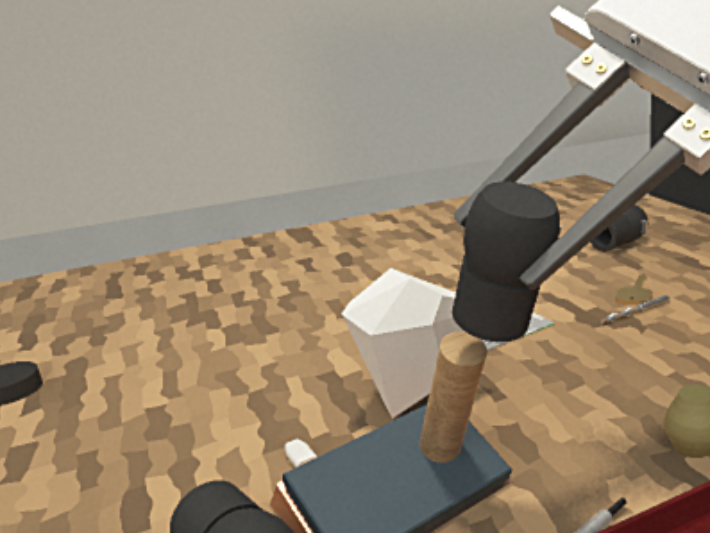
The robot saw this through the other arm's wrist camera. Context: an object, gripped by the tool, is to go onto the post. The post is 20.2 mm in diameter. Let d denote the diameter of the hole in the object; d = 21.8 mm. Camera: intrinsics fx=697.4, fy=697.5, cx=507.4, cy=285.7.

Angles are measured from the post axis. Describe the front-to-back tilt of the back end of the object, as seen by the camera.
Leaning away from the camera
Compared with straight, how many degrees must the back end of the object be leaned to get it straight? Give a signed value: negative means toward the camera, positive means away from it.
-7°
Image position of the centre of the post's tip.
[463, 348]
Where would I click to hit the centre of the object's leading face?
[490, 317]
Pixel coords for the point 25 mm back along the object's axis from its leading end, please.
[503, 266]
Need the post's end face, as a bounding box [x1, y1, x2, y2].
[440, 331, 487, 366]
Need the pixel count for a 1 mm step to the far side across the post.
1.7
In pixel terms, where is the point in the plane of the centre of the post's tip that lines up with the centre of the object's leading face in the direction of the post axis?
[481, 351]
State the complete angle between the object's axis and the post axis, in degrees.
7
